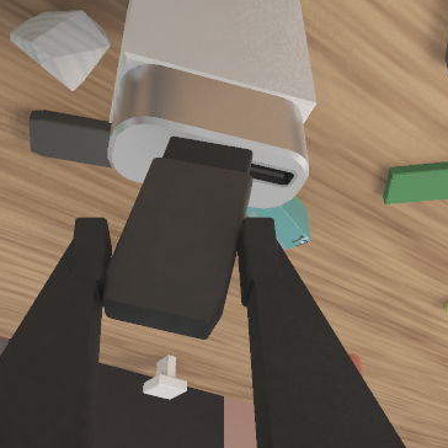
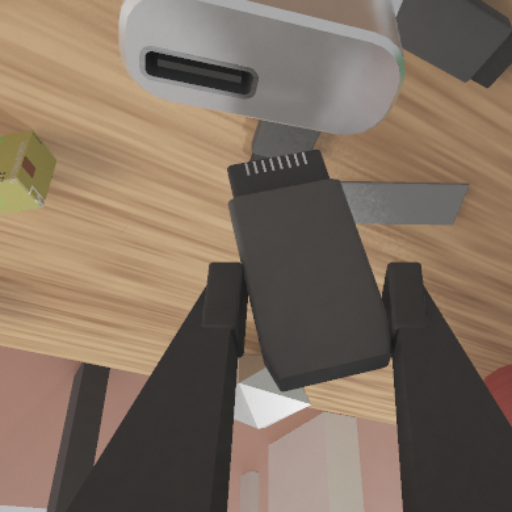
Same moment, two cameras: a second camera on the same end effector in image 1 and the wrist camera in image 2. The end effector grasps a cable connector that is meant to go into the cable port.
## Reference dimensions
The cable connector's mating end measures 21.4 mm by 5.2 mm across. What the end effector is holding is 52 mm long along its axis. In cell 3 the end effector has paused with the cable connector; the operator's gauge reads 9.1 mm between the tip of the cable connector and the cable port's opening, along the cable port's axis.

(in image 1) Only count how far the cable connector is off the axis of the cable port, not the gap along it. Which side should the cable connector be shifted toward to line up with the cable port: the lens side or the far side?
the far side
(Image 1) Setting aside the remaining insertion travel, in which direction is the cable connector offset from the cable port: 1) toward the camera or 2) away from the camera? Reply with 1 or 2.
1
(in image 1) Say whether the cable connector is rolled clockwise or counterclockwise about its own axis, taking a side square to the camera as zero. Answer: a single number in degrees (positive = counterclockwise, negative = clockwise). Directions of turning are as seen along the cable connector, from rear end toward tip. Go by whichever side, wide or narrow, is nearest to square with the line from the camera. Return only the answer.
10
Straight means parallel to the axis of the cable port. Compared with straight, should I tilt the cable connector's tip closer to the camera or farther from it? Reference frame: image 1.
Closer to the camera.
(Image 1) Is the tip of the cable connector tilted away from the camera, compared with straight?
Yes
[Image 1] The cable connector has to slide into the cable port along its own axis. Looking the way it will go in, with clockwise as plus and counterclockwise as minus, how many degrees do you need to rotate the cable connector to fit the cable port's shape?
+15°
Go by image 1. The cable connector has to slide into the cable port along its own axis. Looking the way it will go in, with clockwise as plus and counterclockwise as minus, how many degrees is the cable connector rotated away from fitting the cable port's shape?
-15°
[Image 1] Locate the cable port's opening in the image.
(256, 172)
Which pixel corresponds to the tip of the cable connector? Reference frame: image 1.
(210, 150)
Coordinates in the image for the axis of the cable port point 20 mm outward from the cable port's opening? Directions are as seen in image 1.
(260, 226)
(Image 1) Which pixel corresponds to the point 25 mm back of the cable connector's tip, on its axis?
(187, 221)
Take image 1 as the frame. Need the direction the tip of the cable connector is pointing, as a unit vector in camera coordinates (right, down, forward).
[0.25, -0.77, 0.59]
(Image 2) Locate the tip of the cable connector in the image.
(274, 164)
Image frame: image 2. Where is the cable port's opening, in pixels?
(199, 73)
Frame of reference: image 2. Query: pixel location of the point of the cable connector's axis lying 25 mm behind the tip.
(300, 254)
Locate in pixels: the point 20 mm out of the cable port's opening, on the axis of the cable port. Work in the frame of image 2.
(192, 140)
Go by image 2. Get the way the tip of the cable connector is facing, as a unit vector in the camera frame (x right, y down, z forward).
[-0.25, -0.86, 0.44]
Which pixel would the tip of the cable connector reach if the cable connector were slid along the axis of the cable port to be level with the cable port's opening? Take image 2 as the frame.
(274, 136)
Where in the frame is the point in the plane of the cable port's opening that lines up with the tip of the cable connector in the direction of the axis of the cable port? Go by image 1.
(210, 125)
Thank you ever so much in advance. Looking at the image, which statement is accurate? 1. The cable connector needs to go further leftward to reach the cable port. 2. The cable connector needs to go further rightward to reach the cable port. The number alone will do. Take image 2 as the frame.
1
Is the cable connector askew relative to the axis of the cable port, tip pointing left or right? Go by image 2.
left
